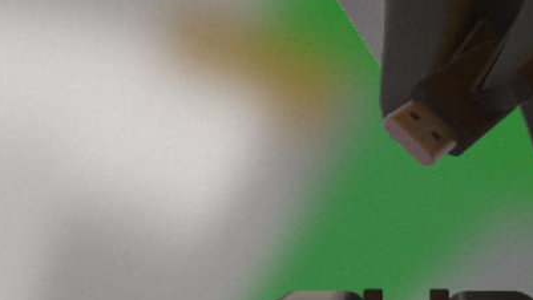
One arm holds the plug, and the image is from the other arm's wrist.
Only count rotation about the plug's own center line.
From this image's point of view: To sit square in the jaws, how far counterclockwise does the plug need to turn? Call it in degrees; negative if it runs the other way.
-28
